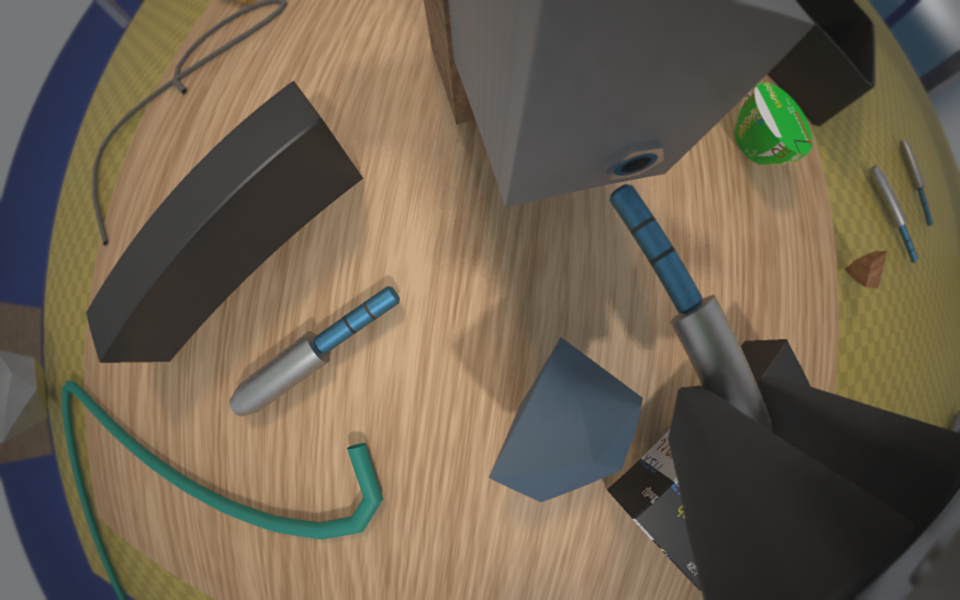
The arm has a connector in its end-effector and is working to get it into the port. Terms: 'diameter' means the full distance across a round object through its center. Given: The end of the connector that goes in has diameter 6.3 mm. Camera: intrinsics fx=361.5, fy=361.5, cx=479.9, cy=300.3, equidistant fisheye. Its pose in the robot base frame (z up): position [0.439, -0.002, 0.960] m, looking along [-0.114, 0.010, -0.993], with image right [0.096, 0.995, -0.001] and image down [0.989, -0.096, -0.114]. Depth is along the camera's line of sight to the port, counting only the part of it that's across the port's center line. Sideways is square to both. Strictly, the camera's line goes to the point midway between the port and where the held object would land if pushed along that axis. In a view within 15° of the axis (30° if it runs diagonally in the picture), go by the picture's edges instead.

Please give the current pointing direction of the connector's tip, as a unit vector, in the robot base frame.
[-0.91, -0.40, -0.06]
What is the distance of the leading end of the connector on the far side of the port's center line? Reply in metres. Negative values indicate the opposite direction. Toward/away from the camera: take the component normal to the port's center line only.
0.005
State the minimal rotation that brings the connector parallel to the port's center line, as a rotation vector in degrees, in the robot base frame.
[-1, 3, -14]
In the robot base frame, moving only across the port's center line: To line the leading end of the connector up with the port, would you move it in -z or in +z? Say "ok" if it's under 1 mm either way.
+z
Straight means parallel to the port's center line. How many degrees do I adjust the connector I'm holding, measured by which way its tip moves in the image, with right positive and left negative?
14°
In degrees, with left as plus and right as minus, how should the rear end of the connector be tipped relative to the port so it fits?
+14°
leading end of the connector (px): (618, 189)
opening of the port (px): (635, 164)
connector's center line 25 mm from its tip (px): (681, 288)
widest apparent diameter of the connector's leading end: 20 px
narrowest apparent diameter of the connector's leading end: 4 px
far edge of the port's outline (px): (637, 169)
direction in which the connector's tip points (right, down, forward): [-0.49, -0.86, 0.16]
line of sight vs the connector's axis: 78°
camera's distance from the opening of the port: 7.8 cm
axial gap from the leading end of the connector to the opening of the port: 0.002 m
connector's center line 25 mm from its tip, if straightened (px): (656, 300)
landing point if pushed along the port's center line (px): (614, 180)
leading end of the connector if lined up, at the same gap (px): (640, 174)
